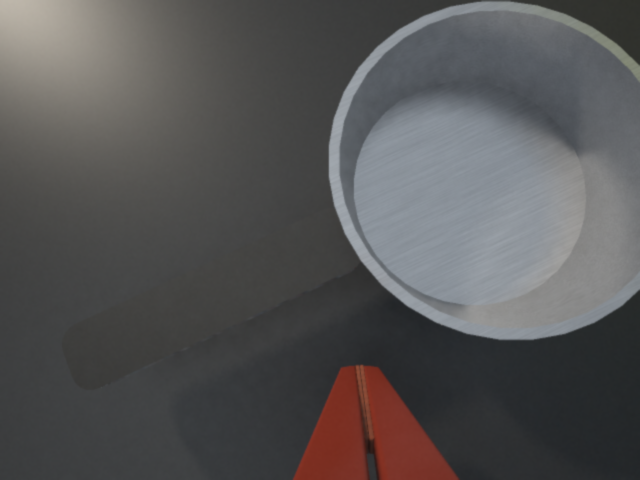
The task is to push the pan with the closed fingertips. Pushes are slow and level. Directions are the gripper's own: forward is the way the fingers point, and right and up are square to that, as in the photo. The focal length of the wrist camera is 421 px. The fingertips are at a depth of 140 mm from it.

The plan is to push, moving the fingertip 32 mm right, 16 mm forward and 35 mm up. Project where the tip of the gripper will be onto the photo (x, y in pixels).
(451, 255)

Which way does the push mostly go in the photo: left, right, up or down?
up

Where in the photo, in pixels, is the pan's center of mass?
(457, 191)

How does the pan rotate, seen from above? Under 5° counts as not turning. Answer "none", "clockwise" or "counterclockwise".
counterclockwise

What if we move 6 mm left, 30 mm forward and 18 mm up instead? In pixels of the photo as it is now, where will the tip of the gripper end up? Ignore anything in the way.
(339, 284)

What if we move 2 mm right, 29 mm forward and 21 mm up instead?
(359, 279)
